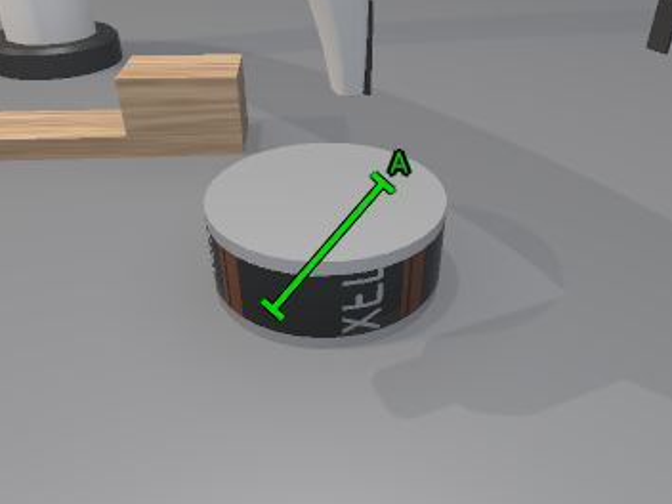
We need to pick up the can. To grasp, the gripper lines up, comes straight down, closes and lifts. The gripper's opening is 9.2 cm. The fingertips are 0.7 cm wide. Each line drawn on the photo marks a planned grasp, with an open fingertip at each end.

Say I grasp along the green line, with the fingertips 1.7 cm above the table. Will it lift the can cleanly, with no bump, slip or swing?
Yes
